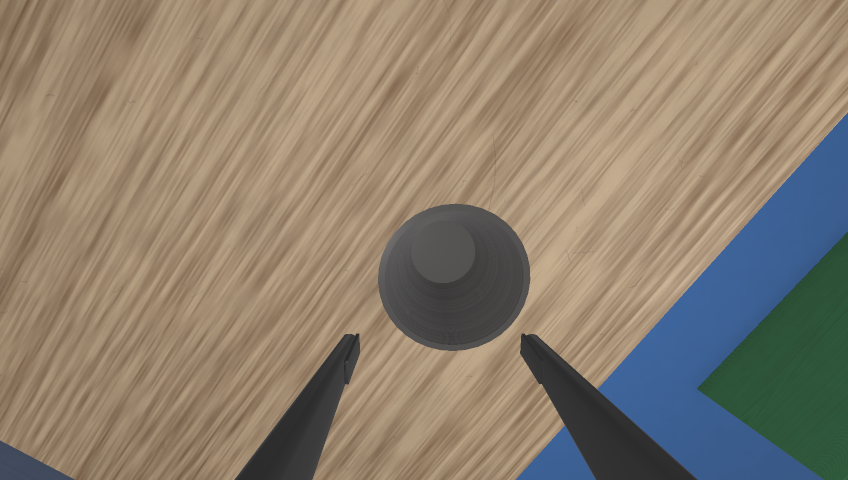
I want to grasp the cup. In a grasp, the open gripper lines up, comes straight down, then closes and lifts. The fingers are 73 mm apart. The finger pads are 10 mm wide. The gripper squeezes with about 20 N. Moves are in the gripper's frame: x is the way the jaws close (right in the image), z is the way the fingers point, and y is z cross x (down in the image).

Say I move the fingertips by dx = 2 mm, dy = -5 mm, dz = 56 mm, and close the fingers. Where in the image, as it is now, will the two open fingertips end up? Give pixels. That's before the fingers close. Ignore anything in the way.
[381, 291] and [495, 291]

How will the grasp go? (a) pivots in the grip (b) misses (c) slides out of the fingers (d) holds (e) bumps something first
e

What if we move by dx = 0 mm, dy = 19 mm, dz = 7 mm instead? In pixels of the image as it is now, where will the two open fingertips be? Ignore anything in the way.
[363, 372] and [513, 372]

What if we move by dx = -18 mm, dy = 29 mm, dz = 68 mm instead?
[354, 332] and [459, 332]

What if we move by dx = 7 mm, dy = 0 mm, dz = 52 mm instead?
[387, 301] and [503, 301]

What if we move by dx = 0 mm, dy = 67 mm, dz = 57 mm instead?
[379, 391] and [486, 391]
